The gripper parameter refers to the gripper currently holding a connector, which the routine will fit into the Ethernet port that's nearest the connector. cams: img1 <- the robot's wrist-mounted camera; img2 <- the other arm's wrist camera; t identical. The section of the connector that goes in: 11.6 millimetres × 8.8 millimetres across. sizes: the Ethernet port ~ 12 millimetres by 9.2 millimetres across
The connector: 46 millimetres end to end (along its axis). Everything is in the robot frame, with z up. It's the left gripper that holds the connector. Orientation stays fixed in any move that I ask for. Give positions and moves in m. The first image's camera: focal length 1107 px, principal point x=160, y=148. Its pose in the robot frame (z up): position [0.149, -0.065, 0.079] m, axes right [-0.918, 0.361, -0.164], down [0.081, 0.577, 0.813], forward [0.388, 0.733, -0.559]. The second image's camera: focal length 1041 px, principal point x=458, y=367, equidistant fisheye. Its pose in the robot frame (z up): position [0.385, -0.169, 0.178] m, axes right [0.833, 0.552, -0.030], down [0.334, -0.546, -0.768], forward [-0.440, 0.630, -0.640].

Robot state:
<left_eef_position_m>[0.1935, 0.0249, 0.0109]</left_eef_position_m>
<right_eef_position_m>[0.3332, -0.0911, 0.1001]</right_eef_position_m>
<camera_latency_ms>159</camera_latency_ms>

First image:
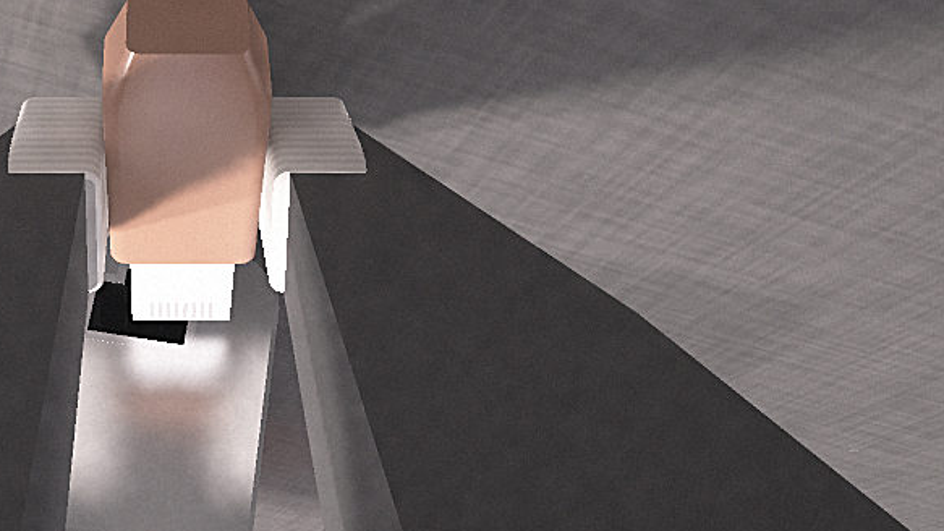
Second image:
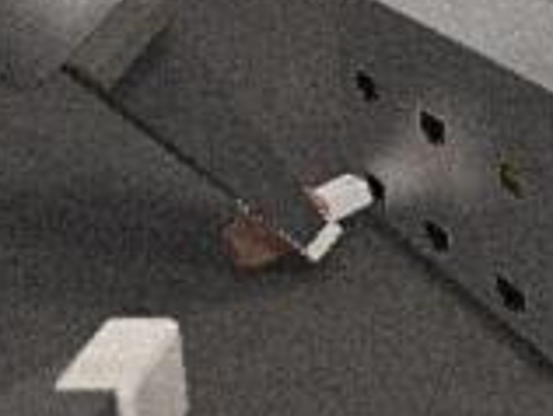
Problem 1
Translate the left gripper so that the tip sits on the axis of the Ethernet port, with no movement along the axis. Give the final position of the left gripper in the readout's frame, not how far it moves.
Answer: [0.1978, 0.0231, 0.0124]
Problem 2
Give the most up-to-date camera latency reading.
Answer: 159 ms
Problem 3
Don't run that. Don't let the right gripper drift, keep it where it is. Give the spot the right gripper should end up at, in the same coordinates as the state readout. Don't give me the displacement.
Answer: [0.3332, -0.0911, 0.1001]
